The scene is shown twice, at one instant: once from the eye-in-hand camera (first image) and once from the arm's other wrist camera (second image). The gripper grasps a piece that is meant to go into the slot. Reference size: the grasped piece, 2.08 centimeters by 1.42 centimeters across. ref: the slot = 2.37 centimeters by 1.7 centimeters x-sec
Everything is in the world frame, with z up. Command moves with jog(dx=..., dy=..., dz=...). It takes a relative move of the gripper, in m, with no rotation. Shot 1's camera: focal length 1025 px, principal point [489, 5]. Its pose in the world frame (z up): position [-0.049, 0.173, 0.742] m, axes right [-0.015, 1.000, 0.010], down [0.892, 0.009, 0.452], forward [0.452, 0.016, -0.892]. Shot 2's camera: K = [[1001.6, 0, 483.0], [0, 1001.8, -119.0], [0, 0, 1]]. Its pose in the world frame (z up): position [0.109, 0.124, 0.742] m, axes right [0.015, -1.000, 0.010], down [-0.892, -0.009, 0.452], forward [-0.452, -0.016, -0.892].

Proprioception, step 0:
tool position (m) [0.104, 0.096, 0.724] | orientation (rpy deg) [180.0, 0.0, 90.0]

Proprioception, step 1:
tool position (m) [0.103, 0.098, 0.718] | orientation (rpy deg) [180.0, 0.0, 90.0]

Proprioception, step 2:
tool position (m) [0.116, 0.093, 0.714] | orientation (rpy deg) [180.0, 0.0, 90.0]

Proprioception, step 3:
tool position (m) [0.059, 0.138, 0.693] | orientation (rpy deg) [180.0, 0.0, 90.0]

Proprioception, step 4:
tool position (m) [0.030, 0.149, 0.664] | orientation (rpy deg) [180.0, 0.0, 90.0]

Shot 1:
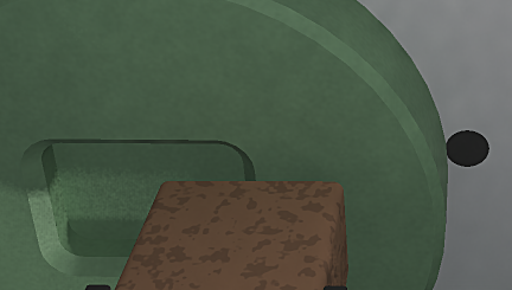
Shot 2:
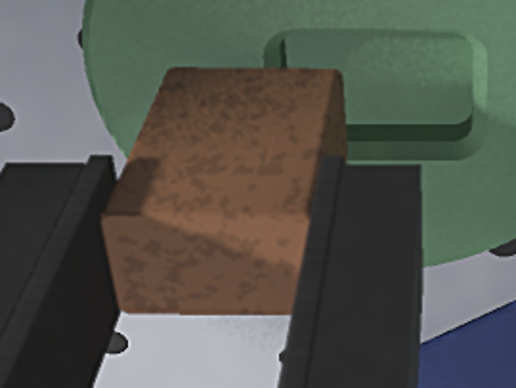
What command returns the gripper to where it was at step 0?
jog(dx=0.074, dy=-0.053, dz=0.060)
